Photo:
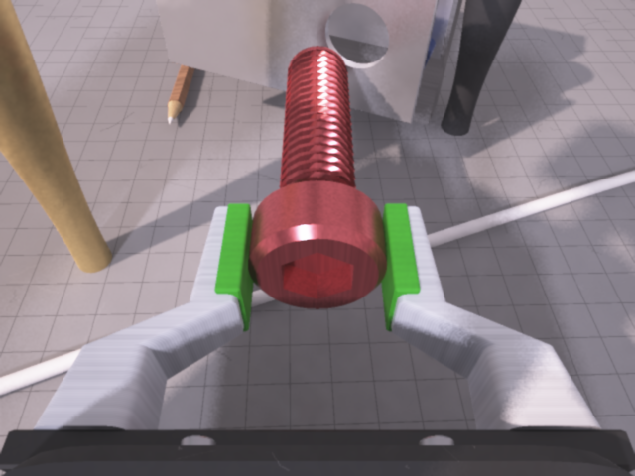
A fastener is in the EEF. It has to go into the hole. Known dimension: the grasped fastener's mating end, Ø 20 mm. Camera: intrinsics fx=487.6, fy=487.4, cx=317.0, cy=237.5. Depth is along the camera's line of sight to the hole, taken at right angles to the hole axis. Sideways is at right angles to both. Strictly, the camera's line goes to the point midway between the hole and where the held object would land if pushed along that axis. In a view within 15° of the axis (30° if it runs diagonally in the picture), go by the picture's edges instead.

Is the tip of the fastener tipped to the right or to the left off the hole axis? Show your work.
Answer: Tip at (317, 72)
50 mm back along its center line: (317, 178)
If it were straight, that would be at (248, 167)
The difference has a component of 61.8 px to the right
At about 3.82 px/mm, that's 61.8 / 3.82 = 16.2 mm
Its back end leans asin(16.2 / 50) = 19° that way, so its tip points to the left
So: left

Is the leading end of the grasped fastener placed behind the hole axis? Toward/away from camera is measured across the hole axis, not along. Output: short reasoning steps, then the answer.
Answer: Tip at (317, 72), hole at (356, 37)
Gap along the axis ≈ 9.9 mm
Pushed straight in, it lands at (328, 57)
Its miss has a component of 33.5 px away from the viewer
Scale that way ≈ 2.67 px/mm
Offset = 33.5 / 2.67 = 12.5 mm
So: yes
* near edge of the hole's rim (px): (375, 11)
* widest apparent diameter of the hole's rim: 68 px
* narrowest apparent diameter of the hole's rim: 60 px
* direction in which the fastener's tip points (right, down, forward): [0.00, -0.77, 0.64]
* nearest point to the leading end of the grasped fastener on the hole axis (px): (346, 52)
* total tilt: 22°
